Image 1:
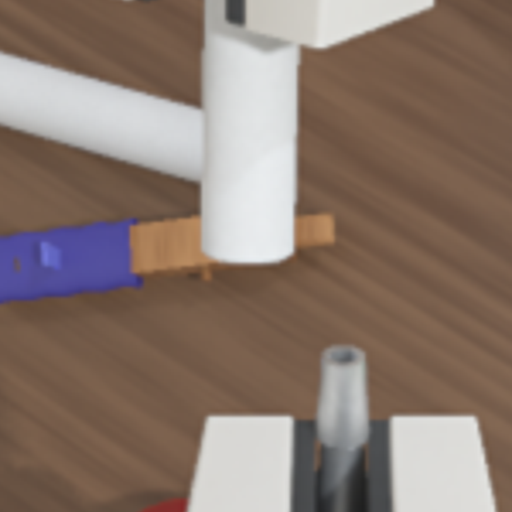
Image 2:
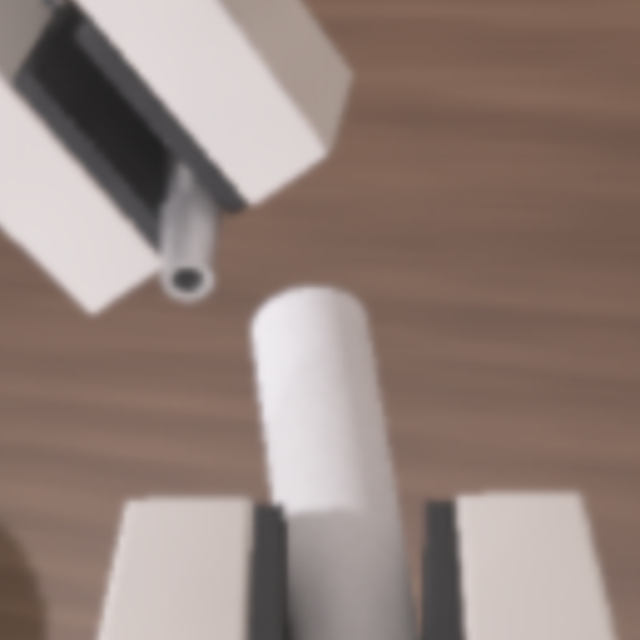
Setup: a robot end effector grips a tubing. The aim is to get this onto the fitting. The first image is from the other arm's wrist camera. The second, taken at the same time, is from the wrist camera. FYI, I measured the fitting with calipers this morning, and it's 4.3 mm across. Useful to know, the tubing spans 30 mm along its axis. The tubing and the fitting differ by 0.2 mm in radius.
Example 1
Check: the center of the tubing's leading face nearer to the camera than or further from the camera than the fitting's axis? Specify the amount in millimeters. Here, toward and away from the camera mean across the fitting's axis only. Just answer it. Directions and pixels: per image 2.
nearer, 3 mm
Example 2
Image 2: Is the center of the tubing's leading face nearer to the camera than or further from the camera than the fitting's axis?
nearer
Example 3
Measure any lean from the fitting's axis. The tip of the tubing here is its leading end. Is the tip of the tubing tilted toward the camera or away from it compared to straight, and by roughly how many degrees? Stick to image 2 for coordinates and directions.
Toward the camera, 9.0°
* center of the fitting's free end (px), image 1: x=343, y=356
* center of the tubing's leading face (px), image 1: x=247, y=252
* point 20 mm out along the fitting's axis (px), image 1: x=347, y=113
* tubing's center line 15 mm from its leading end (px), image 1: x=250, y=60
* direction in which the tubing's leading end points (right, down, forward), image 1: [-0.03, 0.98, 0.20]
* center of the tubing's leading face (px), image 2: x=309, y=322
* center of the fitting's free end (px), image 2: x=187, y=279
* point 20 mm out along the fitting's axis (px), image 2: x=171, y=490
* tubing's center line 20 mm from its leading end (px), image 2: x=347, y=587
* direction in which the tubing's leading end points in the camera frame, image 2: [-0.11, -0.68, 0.72]
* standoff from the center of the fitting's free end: 7 mm
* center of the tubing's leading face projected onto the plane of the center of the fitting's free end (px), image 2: x=310, y=253
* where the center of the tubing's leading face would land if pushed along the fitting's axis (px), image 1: x=248, y=334
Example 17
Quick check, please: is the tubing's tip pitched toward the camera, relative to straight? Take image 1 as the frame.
Yes
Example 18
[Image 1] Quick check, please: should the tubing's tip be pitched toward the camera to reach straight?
No
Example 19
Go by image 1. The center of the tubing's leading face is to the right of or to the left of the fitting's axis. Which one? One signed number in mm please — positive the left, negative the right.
7
